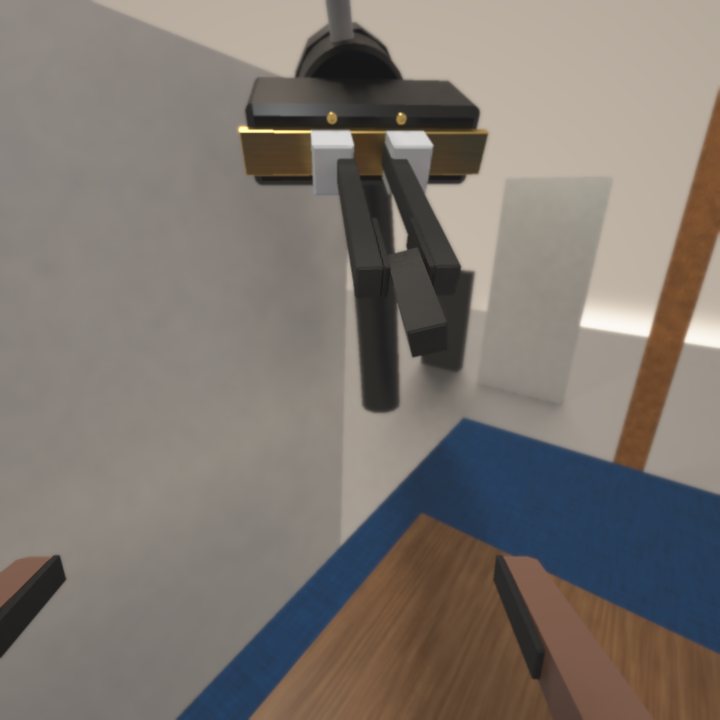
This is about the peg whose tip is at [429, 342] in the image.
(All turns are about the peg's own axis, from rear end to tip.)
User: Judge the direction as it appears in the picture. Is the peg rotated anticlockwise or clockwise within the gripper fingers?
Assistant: anticlockwise
